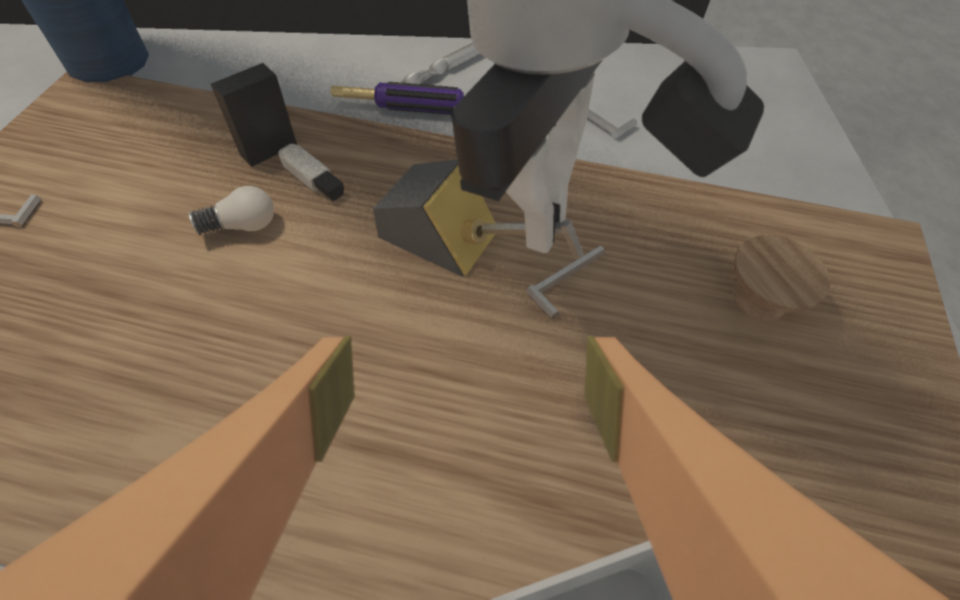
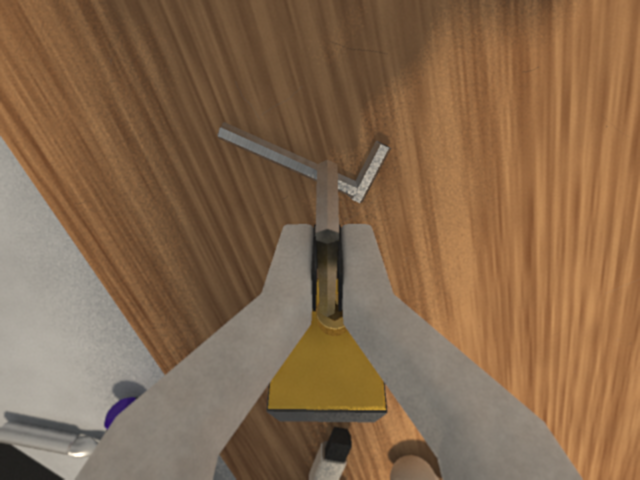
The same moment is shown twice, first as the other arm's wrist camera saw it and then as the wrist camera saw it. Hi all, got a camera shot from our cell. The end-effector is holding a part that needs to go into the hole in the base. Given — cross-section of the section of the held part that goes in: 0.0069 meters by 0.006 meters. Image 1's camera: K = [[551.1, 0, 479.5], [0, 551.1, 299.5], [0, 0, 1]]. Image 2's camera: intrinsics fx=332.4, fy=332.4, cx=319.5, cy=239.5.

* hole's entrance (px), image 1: (480, 231)
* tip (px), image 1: (484, 228)
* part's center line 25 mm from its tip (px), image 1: (516, 228)
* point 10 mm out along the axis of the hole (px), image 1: (492, 231)
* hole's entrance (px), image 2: (334, 310)
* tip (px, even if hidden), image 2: (327, 309)
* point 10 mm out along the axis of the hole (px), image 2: (335, 301)
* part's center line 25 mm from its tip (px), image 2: (327, 283)
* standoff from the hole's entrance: 1 mm
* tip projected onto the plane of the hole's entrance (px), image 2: (327, 310)
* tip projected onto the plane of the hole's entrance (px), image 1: (482, 228)
